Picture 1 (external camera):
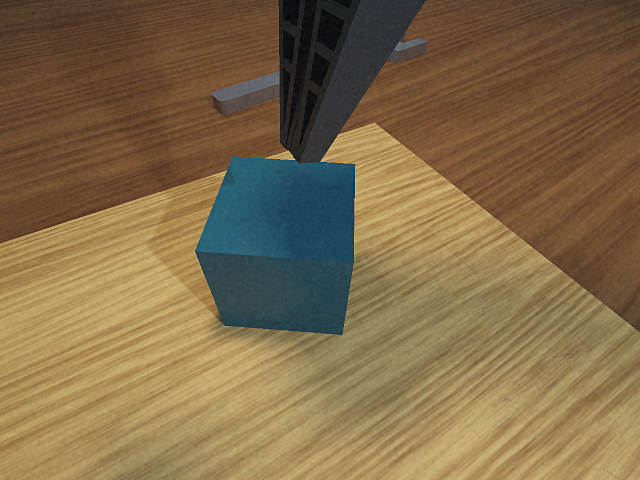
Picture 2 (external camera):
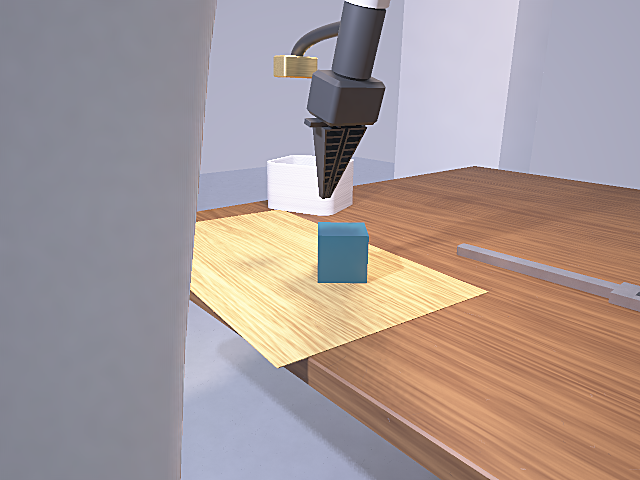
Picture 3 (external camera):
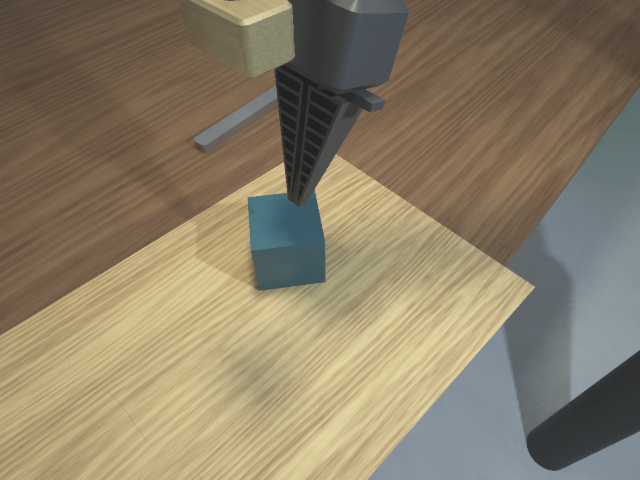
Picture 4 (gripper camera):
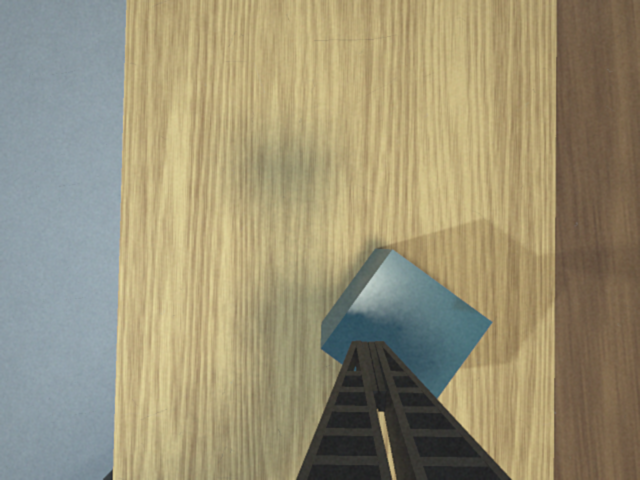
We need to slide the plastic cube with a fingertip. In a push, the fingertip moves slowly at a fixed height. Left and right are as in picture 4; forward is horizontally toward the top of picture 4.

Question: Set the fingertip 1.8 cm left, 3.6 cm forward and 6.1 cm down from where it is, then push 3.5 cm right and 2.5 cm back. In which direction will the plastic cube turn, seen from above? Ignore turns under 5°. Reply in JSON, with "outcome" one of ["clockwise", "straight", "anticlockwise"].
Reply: {"outcome": "clockwise"}
